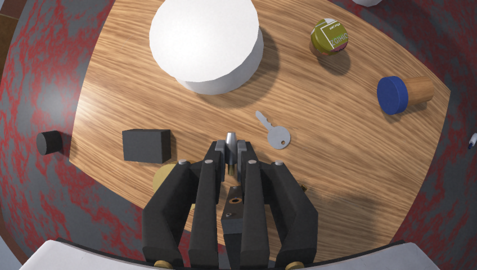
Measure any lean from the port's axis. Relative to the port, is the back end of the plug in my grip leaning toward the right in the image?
Yes
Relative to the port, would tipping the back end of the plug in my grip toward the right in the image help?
No
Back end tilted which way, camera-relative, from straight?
Toward the camera.
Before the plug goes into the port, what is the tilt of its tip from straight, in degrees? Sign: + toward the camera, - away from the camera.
-8°
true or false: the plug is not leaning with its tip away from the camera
false
